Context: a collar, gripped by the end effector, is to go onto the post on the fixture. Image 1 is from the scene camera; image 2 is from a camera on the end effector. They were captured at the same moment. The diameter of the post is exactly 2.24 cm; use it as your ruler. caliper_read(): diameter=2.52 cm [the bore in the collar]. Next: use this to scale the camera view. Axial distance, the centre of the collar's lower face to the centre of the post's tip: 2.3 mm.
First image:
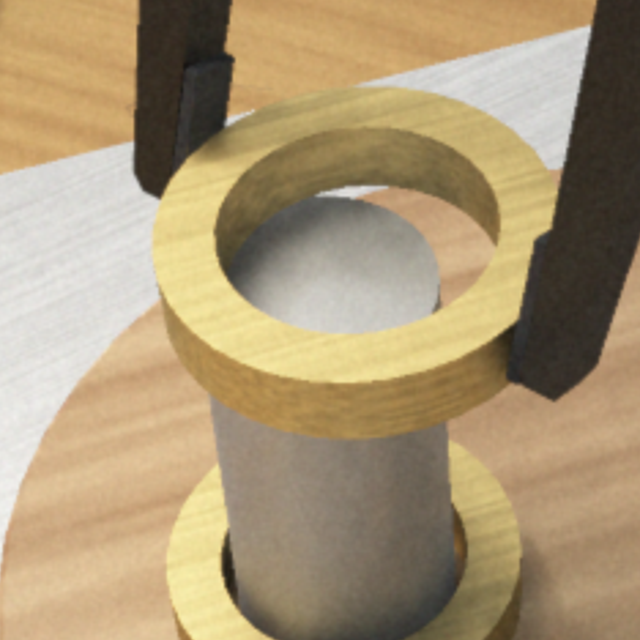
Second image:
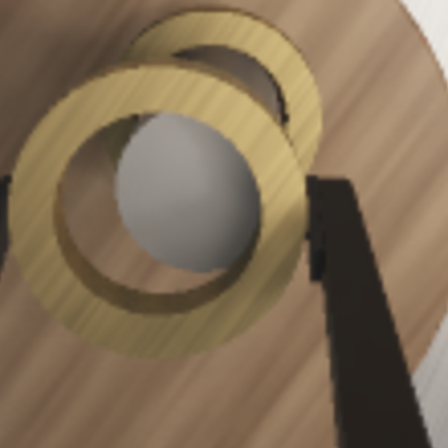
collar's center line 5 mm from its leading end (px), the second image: [159, 208]
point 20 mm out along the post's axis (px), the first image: [300, 124]
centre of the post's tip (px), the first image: [316, 283]
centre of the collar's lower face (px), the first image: [363, 285]
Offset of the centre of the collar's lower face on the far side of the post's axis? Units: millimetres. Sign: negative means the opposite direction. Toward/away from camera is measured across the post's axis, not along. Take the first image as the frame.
-3
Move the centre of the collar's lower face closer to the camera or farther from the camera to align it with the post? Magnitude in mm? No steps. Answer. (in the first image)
farther, 3 mm
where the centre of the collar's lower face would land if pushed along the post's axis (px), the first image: [365, 302]
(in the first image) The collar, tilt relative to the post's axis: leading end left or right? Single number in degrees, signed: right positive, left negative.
1
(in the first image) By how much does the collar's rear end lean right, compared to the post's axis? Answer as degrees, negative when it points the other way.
-1
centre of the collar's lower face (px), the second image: [161, 197]
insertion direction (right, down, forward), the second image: [0.00, -0.11, 0.99]
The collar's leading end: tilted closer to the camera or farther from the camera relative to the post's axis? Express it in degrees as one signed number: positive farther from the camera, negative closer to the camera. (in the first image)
0
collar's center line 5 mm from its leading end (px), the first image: [359, 247]
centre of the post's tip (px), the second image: [202, 188]
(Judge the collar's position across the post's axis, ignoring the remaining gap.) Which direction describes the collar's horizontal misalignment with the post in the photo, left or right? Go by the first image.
Right
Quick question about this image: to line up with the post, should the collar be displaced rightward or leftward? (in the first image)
It should be displaced leftward.
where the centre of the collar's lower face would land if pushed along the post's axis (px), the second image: [163, 192]
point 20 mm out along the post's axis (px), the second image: [196, 238]
